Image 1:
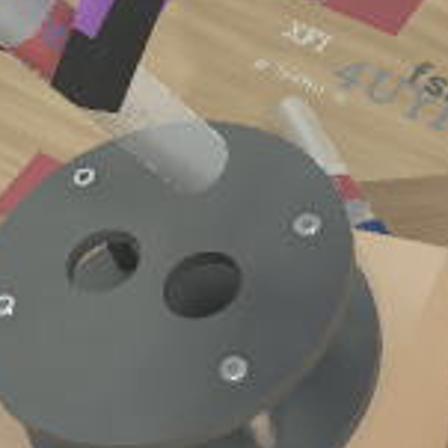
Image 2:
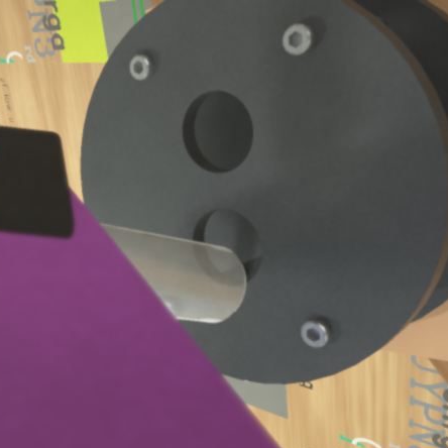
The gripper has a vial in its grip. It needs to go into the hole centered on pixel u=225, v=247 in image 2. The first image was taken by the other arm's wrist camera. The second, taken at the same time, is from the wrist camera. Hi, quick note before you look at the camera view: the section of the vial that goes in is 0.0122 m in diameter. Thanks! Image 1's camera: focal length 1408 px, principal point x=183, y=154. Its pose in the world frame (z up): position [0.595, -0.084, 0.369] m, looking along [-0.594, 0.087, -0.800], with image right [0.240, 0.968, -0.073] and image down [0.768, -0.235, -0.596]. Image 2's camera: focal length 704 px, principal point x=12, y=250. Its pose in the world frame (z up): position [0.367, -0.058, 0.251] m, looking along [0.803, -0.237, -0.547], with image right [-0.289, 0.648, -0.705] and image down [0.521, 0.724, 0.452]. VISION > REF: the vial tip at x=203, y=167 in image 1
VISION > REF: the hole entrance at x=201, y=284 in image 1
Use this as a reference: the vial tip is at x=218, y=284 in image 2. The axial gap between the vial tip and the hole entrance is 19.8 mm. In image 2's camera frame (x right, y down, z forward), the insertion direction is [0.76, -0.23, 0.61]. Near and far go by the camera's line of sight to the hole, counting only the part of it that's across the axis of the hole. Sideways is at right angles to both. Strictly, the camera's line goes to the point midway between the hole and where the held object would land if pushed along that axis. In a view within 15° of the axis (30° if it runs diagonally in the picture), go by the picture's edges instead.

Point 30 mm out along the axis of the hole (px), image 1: x=153, y=179
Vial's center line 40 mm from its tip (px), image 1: x=48, y=35
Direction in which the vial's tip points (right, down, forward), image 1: [0.63, 0.53, 0.57]
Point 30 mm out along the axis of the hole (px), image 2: x=120, y=290
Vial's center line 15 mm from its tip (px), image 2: x=147, y=273
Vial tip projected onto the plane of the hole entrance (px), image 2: x=284, y=255
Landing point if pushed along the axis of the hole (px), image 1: x=231, y=235
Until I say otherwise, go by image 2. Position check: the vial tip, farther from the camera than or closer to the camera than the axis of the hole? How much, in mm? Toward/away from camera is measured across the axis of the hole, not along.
Closer, 10.4 mm
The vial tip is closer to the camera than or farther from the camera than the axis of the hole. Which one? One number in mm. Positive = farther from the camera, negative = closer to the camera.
-10.4
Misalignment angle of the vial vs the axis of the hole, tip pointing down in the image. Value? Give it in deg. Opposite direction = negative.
22.7
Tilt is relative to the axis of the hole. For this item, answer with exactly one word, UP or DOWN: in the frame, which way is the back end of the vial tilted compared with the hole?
UP
